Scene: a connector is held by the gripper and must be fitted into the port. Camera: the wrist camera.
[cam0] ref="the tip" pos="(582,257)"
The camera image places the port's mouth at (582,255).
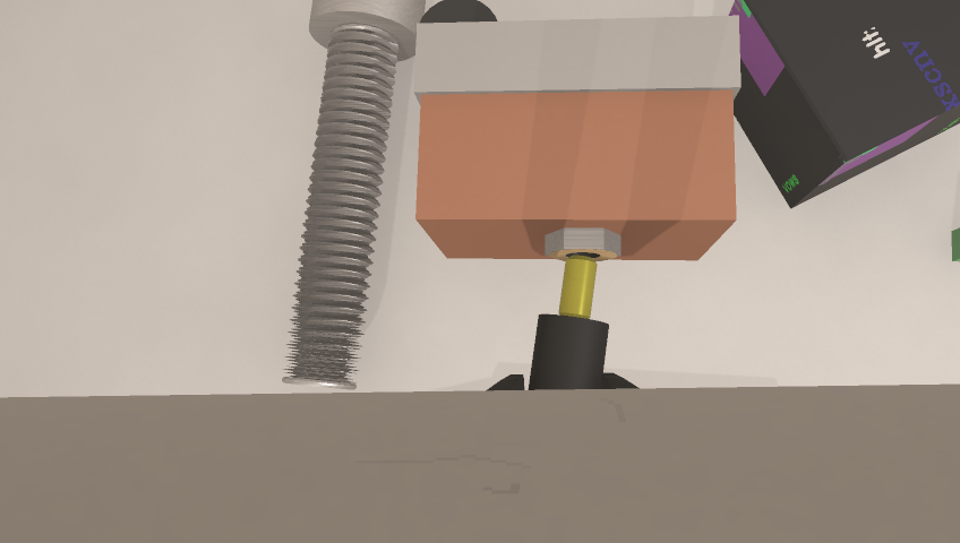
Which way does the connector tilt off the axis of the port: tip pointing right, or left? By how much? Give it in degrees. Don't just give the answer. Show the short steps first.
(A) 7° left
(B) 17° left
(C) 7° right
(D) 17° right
Tip at (582,257)
20 mm back along its center line: (566,372)
If it were straight, that would be at (581,373)
The difference has a component of 14.5 px left
At about 5.93 px/mm, that's 14.5 / 5.93 = 2.4 mm
Its back end leans asin(2.4 / 20) = 7° that way, so its tip points right
So: C
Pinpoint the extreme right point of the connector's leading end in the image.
(593,258)
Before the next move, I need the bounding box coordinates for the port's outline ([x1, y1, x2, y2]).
[565, 252, 600, 258]
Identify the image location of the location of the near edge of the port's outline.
(582,252)
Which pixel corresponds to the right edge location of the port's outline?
(600,255)
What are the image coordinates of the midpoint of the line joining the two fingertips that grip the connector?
(562,398)
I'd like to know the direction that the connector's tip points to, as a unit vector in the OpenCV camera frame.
[0.15, -0.98, 0.14]
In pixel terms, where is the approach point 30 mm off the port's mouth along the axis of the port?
(581,431)
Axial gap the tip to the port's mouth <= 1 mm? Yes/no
yes
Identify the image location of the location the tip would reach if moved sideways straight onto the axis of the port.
(582,257)
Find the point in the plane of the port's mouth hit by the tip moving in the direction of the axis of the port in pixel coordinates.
(582,255)
